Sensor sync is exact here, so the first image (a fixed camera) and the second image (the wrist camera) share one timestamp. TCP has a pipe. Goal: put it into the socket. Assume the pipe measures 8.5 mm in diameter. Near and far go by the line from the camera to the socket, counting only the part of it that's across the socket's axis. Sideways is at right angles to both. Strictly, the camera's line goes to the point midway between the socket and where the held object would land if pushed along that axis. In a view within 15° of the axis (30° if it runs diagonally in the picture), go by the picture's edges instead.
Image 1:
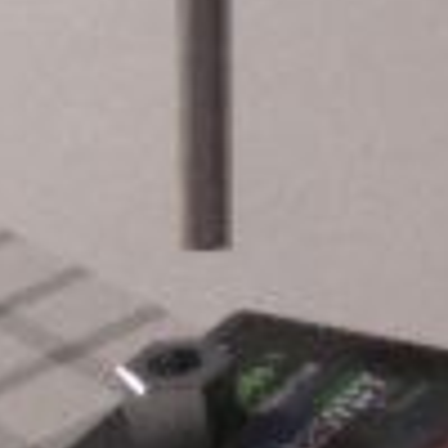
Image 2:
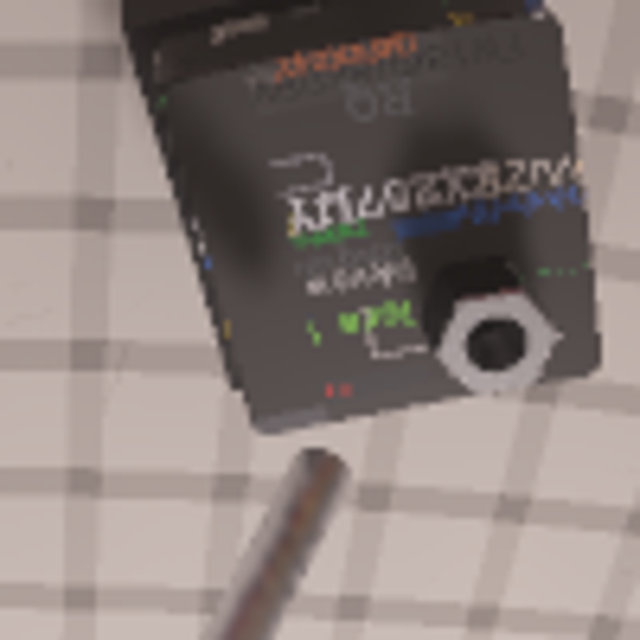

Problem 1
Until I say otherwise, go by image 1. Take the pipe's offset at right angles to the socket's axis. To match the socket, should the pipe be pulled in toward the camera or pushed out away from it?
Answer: Pulled in

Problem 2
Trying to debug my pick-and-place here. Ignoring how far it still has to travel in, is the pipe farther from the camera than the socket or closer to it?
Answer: Farther

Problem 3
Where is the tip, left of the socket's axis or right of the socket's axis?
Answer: Right

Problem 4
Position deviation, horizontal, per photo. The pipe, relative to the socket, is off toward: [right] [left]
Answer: Right

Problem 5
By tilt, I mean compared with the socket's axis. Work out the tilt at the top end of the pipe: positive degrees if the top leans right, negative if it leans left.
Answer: +9°

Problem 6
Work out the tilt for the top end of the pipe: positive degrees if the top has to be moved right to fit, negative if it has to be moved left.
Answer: -9°

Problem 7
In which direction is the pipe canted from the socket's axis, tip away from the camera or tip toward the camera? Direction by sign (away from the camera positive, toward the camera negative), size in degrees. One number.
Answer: -32

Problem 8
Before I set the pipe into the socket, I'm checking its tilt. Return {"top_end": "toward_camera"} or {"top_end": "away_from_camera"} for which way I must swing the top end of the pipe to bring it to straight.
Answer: {"top_end": "toward_camera"}
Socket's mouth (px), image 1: (175, 362)
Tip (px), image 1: (205, 248)
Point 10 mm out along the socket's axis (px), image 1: (164, 301)
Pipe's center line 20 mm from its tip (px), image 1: (205, 117)
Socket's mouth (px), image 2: (497, 344)
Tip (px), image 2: (323, 468)
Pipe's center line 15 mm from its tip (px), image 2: (281, 551)
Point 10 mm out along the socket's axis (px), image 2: (514, 380)
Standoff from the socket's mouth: 4 mm
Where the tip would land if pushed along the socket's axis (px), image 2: (320, 454)
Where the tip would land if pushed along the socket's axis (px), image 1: (209, 269)
